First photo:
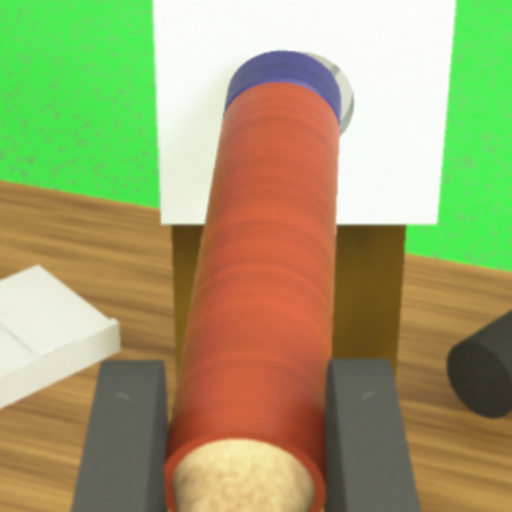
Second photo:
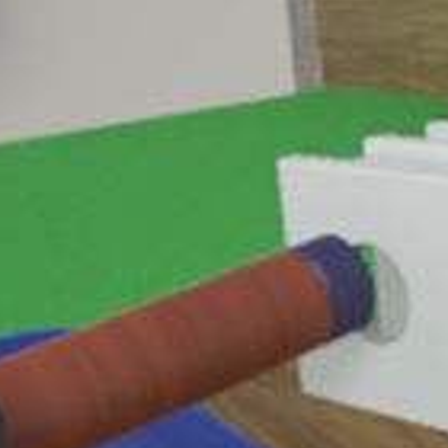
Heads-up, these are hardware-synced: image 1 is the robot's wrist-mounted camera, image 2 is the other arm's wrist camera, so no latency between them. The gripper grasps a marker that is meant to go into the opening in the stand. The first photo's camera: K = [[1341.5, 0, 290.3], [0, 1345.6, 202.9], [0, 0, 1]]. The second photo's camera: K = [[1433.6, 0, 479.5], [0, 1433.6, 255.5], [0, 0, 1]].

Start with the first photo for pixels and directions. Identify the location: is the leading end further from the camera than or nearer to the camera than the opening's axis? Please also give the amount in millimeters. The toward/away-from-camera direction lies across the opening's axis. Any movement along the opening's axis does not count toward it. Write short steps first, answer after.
The first photo: leading end at [284, 96], opening at [296, 104]
The second photo: leading end at [347, 280], opening at [372, 294]
Let g be the gap along the axis, d the offset away from the first photo's camera, and s the offset to the right in the first photo
s ≈ -1.5 mm
In the first photo it looks -1.2 mm out along the axis: 0.45 g + 0.89 d + 0.01 s = -1.2
In the second photo it looks 2.7 mm out along the axis: 0.76 g + 0.19 d - 0.63 s = 2.7
Solving: g = 3.0 mm, d = -2.9 mm
So: nearer, 2.9 mm
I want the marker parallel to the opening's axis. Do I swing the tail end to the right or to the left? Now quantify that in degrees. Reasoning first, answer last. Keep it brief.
Leading end at [284, 96]
50 mm back along its center line: [256, 362]
If it were straight, that would be at [296, 324]
The difference has a component of 43.4 px to the left
At about 10.21 px/mm, that's 43.4 / 10.21 = 4.3 mm
Its tail end leans asin(4.3 / 50) = 5° that way, so its leading end points to the right
So: right, 5°
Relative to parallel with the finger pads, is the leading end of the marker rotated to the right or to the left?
right
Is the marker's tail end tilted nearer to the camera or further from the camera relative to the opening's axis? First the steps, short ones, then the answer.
Leading end at [284, 96]
50 mm back along its center line: [256, 362]
If it were straight, that would be at [296, 324]
The difference has a component of 37.5 px further from the camera
At about 8.27 px/mm, that's 37.5 / 8.27 = 4.5 mm
Its tail end leans asin(4.5 / 50) = 5° that way, so its leading end points nearer to the camera
So: further
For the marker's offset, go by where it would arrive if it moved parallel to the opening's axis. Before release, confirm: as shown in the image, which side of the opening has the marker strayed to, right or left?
Left
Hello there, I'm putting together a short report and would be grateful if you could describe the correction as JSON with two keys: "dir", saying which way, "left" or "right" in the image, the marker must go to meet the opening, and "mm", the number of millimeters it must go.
{"dir": "right", "mm": 1.5}
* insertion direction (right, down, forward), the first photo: [-0.03, -0.51, 0.86]
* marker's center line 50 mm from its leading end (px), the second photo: [32, 412]
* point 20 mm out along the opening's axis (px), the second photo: [266, 331]
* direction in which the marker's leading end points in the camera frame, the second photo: [0.71, -0.31, 0.63]
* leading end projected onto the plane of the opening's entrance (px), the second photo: [362, 274]
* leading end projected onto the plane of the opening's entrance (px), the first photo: [283, 85]
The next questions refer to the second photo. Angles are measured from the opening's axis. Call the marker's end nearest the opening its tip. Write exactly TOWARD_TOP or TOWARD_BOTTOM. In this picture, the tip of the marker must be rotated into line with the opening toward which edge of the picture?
TOWARD_BOTTOM
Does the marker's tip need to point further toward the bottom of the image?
Yes
